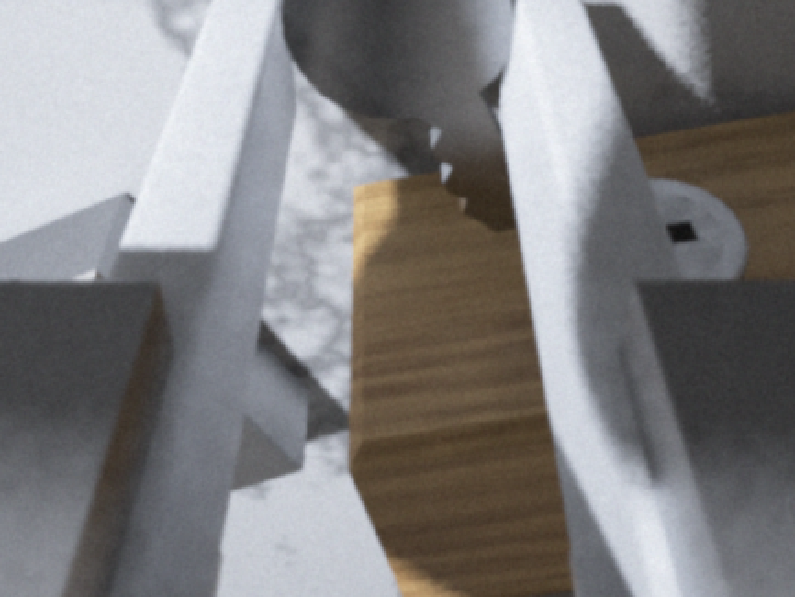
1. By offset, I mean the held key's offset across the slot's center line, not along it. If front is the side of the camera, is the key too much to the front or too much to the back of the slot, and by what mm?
Too much to the back, 1.2 mm.
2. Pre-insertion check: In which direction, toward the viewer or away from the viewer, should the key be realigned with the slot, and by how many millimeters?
Toward the viewer, 1.2 mm
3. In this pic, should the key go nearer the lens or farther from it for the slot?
Nearer
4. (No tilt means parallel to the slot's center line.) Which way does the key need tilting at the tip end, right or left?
Left
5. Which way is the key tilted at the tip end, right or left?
Right
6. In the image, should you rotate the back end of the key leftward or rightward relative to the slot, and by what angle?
Rightward, 13°
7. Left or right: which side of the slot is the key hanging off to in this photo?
left
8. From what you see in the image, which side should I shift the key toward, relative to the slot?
The right
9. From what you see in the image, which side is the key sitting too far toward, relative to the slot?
The left
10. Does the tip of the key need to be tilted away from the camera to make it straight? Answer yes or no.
no
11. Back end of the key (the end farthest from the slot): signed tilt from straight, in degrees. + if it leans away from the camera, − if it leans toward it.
-3°
